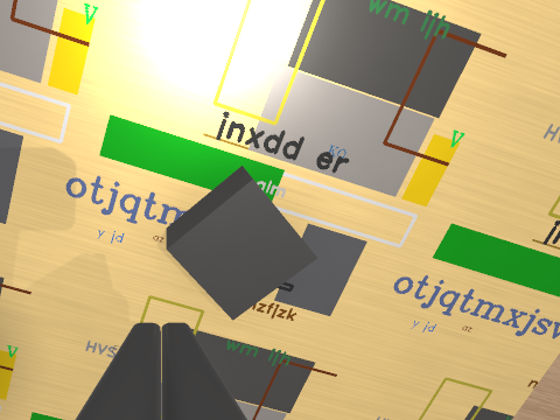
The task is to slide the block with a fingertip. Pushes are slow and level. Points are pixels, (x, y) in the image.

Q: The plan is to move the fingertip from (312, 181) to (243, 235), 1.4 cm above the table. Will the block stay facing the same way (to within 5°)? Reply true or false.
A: true
